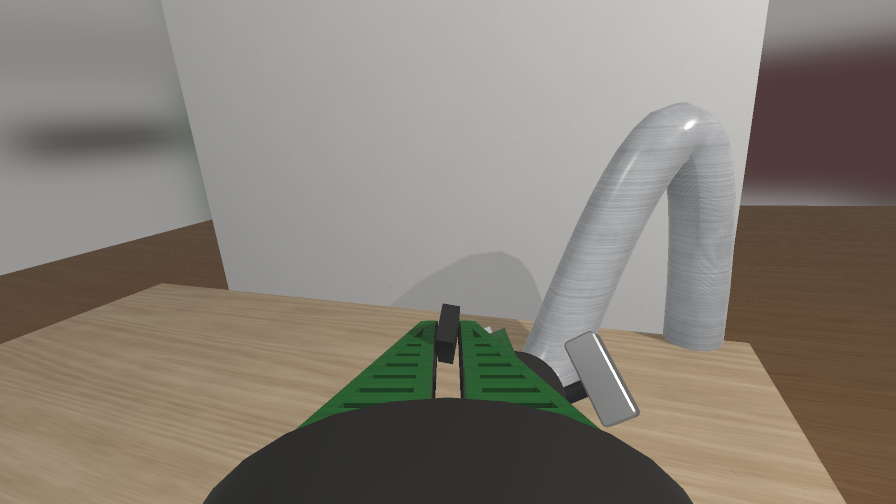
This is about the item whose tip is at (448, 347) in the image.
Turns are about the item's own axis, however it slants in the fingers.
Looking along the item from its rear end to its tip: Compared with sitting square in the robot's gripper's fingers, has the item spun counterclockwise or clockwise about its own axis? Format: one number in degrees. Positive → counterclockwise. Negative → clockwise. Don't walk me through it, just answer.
-10

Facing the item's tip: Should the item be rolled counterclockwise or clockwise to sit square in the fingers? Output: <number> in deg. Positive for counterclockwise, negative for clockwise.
-10

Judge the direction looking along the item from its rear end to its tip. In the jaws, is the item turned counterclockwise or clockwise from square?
clockwise
